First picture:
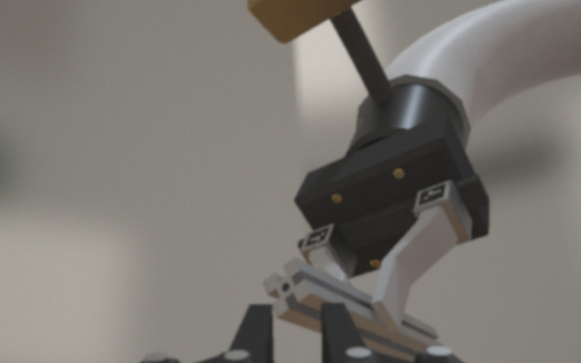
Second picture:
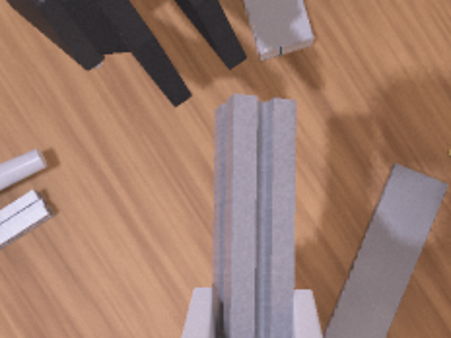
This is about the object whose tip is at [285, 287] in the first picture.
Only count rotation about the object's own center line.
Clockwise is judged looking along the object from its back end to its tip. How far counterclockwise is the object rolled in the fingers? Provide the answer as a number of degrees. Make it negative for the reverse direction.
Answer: -19
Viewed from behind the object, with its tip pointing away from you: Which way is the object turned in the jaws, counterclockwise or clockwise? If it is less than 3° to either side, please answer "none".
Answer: clockwise
